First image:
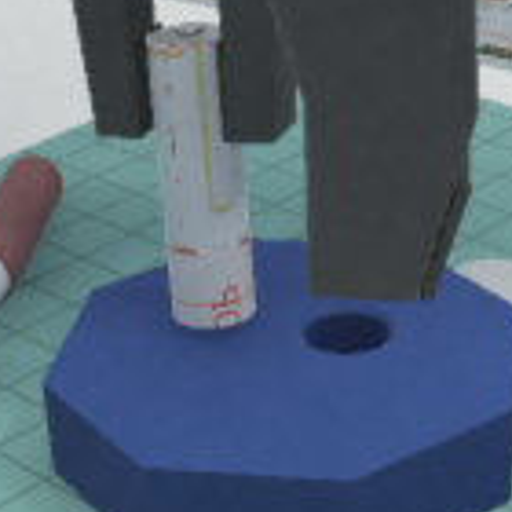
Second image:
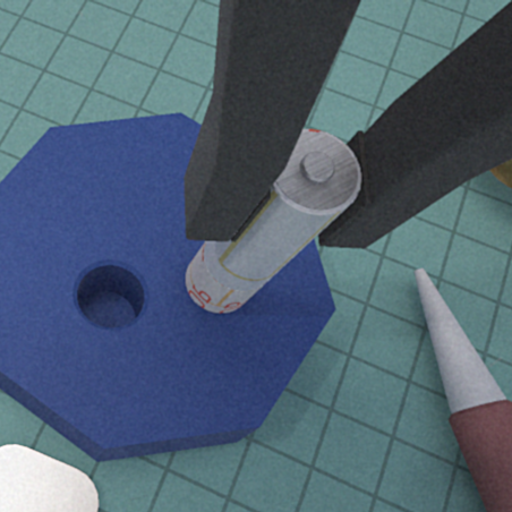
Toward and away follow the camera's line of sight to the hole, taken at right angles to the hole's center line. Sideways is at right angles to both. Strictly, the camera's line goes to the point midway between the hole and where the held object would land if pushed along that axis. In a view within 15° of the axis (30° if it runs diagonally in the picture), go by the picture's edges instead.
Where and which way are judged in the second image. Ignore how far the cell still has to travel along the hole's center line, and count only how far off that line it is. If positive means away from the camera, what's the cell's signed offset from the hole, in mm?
+11.7 mm
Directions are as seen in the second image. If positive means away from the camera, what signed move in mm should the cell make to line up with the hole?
-11.7 mm
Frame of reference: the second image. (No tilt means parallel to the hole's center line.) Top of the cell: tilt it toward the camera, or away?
Away
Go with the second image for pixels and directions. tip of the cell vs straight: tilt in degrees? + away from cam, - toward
+2°
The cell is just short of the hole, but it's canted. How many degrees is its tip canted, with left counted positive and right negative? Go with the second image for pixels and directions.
+4°
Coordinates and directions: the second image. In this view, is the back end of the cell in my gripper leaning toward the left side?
No
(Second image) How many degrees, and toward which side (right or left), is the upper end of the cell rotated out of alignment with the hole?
4° to the right
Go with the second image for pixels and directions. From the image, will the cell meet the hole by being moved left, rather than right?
Yes
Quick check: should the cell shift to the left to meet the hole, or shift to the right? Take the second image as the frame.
It should shift to the left.
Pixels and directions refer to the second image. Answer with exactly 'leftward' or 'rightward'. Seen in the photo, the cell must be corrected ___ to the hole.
leftward
